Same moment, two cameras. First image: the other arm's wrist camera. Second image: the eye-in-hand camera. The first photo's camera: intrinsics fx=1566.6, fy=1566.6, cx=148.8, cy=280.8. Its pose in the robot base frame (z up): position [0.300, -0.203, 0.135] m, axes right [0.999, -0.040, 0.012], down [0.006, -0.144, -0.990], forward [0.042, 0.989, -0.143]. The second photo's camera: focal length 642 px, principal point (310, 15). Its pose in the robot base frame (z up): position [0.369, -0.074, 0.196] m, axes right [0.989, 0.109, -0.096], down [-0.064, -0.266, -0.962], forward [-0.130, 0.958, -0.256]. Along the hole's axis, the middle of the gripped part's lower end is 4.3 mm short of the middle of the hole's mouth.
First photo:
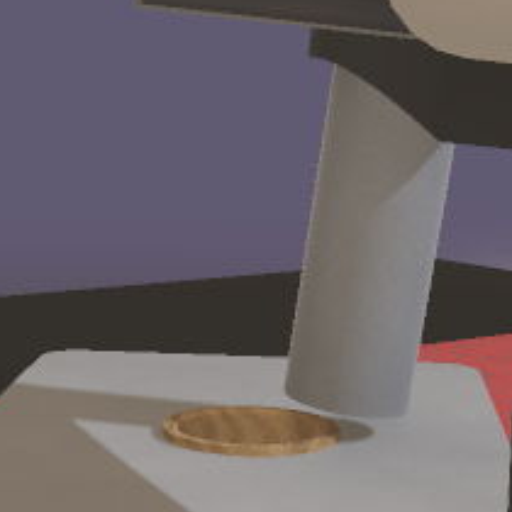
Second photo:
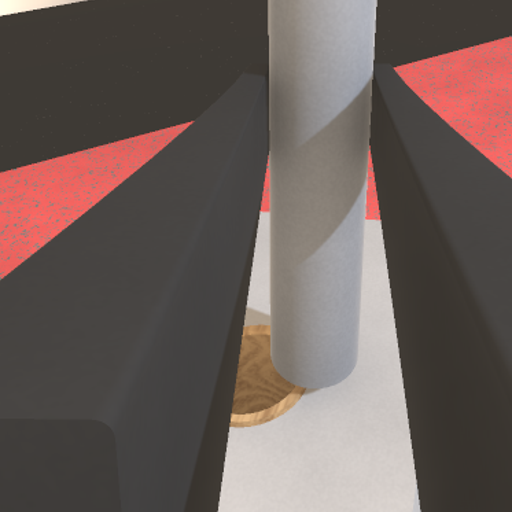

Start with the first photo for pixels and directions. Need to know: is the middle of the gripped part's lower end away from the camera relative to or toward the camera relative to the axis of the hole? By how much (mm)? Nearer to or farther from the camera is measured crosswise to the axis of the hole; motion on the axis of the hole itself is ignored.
away, 3.6 mm
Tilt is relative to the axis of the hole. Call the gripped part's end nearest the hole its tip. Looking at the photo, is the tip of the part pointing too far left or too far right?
It's pointing too far left.
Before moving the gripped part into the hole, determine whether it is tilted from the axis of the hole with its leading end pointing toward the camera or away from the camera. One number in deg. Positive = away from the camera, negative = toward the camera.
2.4
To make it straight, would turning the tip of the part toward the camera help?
Yes
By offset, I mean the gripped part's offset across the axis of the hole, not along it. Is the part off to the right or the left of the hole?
It's off to the right.
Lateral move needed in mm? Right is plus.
-15.8 mm
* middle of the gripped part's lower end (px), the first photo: (345, 399)
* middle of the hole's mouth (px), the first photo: (250, 425)
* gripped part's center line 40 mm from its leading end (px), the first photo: (384, 165)
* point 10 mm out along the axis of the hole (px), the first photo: (252, 367)
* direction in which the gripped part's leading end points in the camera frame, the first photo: [-0.13, 0.97, 0.19]
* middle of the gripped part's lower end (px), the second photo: (314, 350)
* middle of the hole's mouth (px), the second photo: (250, 369)
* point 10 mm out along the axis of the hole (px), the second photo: (245, 334)
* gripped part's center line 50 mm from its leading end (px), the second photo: (318, 171)
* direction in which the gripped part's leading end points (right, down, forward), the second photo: [-0.02, 0.95, 0.33]
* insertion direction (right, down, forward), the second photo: [0.10, 0.96, 0.26]
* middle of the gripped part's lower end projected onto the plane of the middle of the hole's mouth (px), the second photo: (315, 365)
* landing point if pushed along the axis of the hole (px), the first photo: (345, 423)
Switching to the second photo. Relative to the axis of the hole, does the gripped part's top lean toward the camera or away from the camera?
toward
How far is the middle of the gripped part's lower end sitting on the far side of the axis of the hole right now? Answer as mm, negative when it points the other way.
-2.7
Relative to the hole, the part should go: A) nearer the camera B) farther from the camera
B
